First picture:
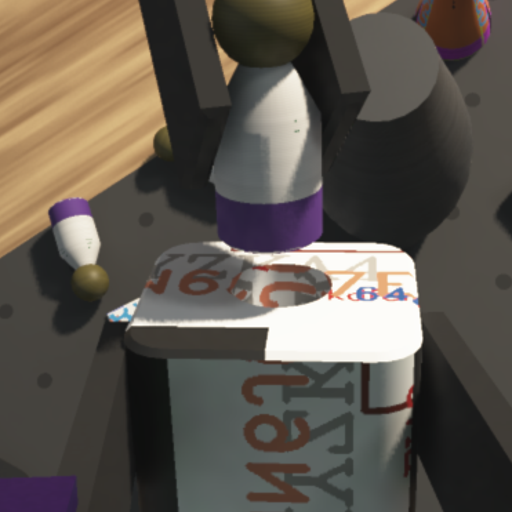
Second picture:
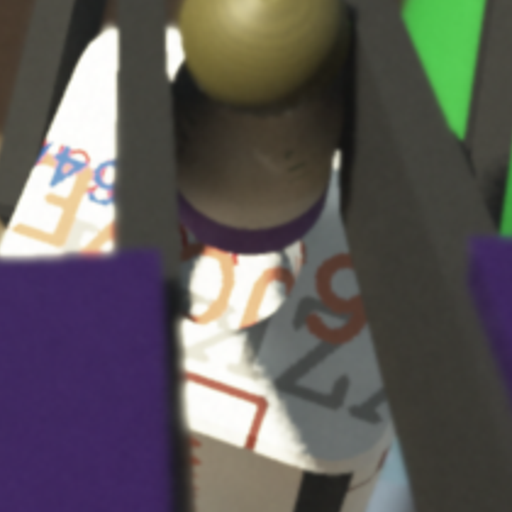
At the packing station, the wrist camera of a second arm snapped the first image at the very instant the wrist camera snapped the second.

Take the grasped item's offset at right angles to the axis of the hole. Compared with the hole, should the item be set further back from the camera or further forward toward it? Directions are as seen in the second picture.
Further forward
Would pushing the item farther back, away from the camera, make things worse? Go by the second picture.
Yes
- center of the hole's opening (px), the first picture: x=281, y=284
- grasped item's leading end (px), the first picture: x=270, y=234
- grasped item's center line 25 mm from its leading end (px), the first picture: x=263, y=43
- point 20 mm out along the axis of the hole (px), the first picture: x=277, y=143
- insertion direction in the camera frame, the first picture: [0.03, 0.91, 0.41]
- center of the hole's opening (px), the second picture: x=221, y=250
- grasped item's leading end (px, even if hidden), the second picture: x=247, y=181
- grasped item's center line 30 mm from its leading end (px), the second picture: x=265, y=18
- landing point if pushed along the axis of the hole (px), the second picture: x=244, y=219
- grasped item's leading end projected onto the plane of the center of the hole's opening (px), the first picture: x=271, y=295
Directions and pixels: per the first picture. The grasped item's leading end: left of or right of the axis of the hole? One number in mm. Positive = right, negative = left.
-1.3
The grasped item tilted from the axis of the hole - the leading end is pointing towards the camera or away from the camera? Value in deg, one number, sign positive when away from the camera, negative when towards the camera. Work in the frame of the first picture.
0.2
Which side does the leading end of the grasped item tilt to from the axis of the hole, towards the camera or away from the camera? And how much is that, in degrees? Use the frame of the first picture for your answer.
away, 0.2 deg
